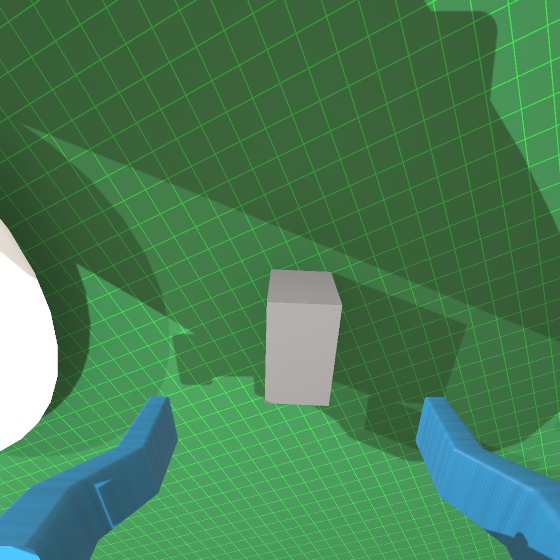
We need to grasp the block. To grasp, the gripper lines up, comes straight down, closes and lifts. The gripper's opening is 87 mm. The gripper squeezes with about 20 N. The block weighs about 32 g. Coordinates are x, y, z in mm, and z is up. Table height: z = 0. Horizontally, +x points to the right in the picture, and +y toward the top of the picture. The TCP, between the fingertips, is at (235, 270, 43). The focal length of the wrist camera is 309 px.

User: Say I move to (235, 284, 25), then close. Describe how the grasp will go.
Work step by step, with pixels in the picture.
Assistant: Open fingertips: (185, 355) and (408, 354)
Their height above the table: 25 mm
Way in: clear.
The fingers overlap it by 5 mm from their tips.
Width at the pads: 26 mm
Once gripped, the pads press on it head-on.
Weight: about 32 g
Center of mass: (298, 335), 3 mm horizontally from the middle of where it's gripped
The pads can hold that.
Answer: It's held firmly, and lifts cleanly.
